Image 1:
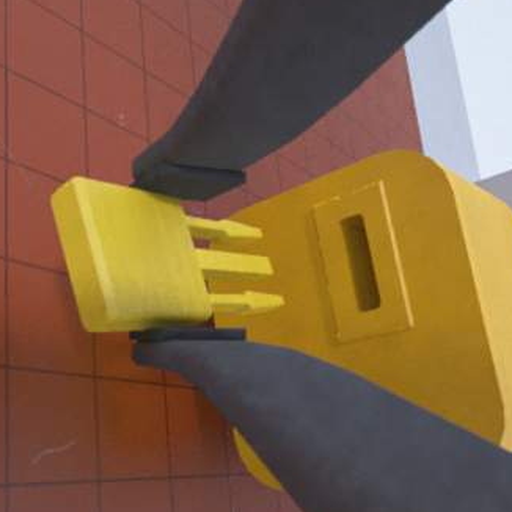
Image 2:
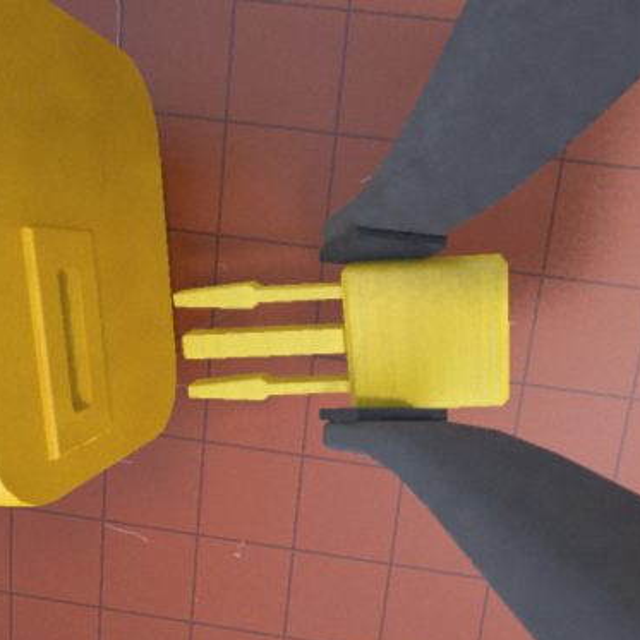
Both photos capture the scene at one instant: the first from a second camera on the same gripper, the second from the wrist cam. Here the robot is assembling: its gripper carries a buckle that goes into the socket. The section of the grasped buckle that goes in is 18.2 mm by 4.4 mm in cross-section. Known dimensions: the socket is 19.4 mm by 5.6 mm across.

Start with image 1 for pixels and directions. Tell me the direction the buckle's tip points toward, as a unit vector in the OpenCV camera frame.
[0.63, -0.03, 0.78]
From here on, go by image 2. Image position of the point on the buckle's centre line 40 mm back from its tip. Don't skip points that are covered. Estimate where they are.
(440, 333)
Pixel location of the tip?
(186, 344)
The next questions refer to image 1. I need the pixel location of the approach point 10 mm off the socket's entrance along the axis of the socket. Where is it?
(335, 258)
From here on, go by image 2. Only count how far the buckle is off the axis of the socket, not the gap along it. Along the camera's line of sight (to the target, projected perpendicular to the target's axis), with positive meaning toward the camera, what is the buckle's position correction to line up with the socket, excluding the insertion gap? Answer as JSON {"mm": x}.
{"mm": 16.2}
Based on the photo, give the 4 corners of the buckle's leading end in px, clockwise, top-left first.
(173, 294), (183, 290), (199, 389), (189, 397)
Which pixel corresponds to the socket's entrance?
(76, 340)
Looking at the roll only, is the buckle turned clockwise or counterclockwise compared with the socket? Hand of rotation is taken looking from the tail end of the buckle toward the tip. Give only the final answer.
counterclockwise
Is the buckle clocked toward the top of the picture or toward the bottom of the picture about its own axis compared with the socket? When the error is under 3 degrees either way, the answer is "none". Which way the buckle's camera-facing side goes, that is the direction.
down
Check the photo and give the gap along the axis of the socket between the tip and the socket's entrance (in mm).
9.5 mm
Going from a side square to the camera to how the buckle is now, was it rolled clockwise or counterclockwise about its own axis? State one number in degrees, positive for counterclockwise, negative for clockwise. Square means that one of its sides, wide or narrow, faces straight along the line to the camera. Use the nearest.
12.6
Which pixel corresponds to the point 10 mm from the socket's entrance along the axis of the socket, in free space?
(147, 340)
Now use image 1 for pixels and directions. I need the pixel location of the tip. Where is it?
(263, 270)
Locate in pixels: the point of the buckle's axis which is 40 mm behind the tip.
(126, 257)
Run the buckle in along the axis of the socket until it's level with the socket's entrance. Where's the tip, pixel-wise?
(287, 273)
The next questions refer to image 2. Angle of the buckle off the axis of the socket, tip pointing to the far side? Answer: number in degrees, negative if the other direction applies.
1.4
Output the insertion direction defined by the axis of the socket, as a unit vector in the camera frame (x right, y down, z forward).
[-1.00, 0.00, 0.09]
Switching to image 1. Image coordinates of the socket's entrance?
(358, 263)
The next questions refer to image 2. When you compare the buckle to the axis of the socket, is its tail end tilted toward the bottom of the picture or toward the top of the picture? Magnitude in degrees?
up, 2.0 degrees
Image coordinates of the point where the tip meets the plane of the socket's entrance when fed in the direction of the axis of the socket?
(128, 344)
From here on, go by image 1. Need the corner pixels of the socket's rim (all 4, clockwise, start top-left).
(336, 221), (362, 212), (382, 307), (355, 314)
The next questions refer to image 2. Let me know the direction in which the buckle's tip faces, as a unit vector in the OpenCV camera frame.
[-0.99, 0.03, 0.12]
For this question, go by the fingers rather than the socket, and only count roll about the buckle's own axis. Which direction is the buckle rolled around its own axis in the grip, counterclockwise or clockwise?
counterclockwise
